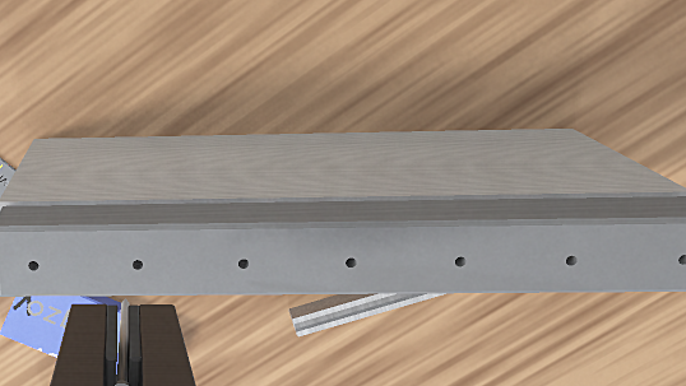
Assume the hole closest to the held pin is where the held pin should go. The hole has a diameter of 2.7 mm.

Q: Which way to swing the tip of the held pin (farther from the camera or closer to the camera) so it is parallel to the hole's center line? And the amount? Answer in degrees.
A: 5° closer
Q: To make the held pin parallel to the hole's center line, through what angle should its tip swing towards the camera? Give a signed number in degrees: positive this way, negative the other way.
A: 5
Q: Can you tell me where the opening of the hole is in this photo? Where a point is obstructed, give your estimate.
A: [137, 264]
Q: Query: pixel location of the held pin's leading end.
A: [125, 299]
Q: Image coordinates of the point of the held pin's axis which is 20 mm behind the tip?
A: [123, 338]
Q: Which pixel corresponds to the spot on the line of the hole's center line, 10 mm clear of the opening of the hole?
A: [136, 282]
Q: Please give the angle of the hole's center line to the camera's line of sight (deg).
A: 25
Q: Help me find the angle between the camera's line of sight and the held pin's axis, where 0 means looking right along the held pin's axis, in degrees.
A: 23
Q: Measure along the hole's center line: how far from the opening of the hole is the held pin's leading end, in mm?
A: 19 mm
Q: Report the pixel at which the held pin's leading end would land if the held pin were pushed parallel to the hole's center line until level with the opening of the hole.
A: [129, 263]
